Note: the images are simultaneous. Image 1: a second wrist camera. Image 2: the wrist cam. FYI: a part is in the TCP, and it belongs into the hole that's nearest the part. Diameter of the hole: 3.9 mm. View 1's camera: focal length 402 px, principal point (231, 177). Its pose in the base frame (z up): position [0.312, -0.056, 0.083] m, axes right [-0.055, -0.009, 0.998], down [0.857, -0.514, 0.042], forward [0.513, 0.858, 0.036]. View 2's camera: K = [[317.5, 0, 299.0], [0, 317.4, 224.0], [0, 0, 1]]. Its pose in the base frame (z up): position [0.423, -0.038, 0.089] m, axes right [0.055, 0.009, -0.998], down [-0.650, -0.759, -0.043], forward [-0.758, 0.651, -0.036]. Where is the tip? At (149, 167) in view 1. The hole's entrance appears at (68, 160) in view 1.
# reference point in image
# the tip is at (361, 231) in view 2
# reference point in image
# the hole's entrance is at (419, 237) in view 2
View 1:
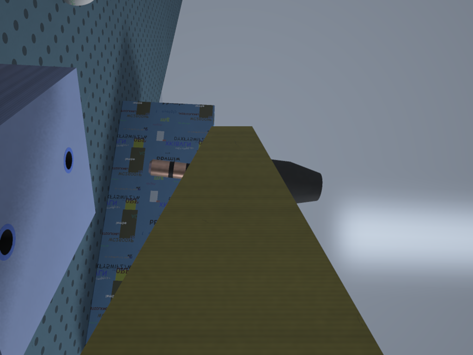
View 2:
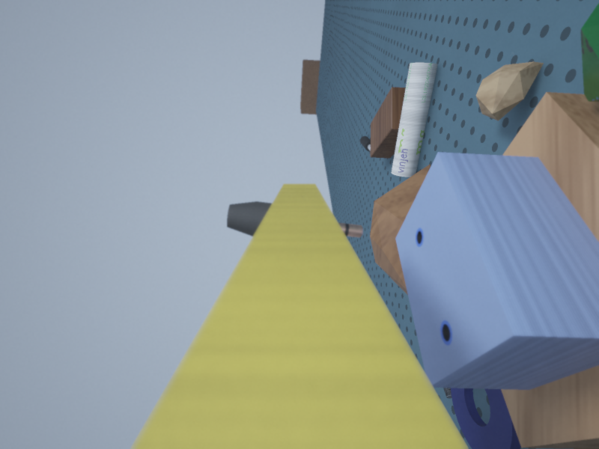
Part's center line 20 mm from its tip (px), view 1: (241, 177)
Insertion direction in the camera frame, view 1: [-1.00, -0.04, -0.04]
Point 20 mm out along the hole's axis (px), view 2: (350, 234)
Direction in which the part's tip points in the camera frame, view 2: [0.99, 0.12, 0.10]
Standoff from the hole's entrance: 0.0168 m
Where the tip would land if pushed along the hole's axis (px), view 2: (420, 234)
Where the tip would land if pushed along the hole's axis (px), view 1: (70, 163)
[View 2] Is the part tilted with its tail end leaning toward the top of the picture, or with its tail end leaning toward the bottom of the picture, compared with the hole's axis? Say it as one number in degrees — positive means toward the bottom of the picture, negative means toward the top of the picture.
-4
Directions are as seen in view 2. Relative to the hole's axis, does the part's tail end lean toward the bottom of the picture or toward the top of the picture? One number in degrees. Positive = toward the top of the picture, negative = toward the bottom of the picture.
4
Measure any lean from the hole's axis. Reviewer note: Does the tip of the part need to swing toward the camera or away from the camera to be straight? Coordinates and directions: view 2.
The tip needs to swing 4° toward the camera.
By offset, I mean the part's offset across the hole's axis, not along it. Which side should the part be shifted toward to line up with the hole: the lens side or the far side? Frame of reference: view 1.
the lens side
